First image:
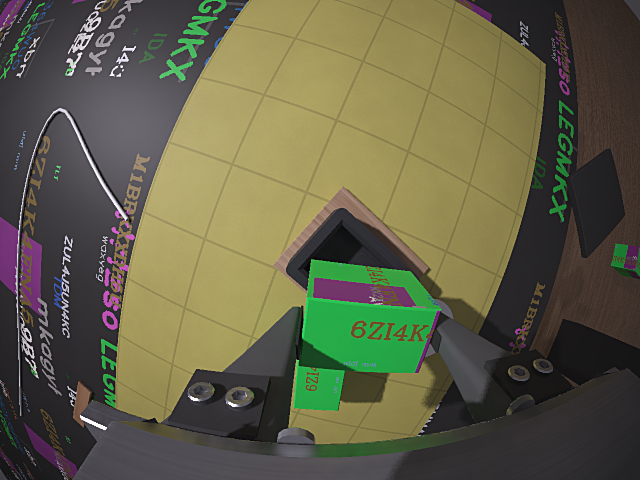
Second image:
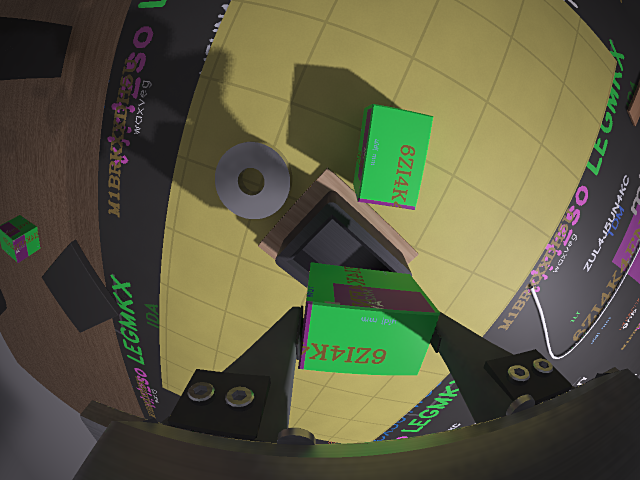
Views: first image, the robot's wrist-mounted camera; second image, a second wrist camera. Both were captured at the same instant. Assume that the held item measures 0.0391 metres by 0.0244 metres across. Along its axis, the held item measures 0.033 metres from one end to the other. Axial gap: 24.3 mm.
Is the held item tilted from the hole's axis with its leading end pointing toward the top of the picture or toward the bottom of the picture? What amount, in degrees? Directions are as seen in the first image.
Up, 10°

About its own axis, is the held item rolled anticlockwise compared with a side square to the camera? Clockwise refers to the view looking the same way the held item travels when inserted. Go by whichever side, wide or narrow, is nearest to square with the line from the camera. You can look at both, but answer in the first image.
No

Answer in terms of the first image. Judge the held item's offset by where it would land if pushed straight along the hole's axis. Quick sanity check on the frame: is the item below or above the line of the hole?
Below

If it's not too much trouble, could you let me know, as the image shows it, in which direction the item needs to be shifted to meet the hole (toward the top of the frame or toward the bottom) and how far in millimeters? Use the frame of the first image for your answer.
Toward the top of the frame, 1.7 mm

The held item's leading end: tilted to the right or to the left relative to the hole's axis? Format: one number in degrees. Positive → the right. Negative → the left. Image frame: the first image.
3

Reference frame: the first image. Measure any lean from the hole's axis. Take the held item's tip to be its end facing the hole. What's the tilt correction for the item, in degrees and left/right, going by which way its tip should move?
3° left

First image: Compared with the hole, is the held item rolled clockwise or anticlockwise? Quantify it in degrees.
Anticlockwise, 34°

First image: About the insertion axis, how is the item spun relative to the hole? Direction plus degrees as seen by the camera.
CCW 34°

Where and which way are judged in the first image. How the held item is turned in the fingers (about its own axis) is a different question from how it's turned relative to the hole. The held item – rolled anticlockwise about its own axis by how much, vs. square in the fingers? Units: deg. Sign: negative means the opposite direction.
-8

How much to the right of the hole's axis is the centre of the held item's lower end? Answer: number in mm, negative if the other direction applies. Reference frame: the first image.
-3.8
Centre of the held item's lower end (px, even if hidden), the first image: [356, 293]
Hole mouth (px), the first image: [355, 276]
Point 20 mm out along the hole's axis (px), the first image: [364, 286]
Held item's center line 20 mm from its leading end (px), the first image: [363, 319]
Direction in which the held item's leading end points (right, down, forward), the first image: [-0.01, -0.25, 0.97]
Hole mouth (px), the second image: [345, 269]
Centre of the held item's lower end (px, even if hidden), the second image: [356, 296]
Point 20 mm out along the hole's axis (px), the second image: [346, 293]
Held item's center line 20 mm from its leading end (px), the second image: [363, 322]
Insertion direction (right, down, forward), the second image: [0.04, -0.41, 0.91]
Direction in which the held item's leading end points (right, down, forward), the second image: [-0.01, -0.25, 0.97]
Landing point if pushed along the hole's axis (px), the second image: [353, 266]
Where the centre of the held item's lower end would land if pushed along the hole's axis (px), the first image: [348, 280]

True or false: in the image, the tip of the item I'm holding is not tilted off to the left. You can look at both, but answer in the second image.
False

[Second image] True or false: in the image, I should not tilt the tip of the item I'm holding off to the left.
True
